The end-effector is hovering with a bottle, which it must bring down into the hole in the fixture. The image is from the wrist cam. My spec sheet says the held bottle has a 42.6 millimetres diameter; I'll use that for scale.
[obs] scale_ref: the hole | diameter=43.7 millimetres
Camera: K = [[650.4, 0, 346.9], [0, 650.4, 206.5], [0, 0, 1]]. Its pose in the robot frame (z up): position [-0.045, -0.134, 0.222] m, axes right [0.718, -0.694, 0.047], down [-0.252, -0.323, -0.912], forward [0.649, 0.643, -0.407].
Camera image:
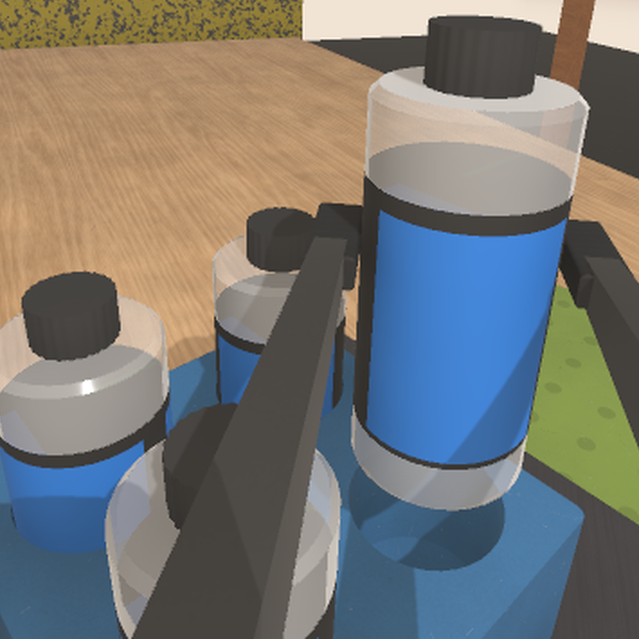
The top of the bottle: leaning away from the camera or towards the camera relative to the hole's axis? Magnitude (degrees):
0°
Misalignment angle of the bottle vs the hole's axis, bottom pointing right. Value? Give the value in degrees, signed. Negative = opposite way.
1
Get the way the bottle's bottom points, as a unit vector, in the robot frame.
[0.00, -0.01, -1.00]
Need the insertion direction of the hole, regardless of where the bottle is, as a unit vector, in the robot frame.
[0.00, 0.00, -1.00]
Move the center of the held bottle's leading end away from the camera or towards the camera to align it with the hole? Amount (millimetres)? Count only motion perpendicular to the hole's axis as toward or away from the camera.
Away, 8 mm
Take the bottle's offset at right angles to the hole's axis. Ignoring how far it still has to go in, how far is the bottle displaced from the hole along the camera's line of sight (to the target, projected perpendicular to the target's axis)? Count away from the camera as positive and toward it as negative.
-8 mm
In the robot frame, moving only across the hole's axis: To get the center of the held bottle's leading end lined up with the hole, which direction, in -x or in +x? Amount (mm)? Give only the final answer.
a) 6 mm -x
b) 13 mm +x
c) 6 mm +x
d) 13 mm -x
c
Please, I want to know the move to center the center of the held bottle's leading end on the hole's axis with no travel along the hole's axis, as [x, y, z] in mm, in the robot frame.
[6.3, 4.8, 0.0]
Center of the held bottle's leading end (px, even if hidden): (435, 446)
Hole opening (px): (425, 499)
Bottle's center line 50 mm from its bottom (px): (455, 272)
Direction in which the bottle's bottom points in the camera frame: [-0.04, 0.92, 0.40]
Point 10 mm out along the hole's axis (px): (429, 472)
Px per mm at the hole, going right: 3.6
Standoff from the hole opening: 27 mm
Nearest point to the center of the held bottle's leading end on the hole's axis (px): (435, 424)
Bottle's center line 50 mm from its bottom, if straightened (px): (458, 274)
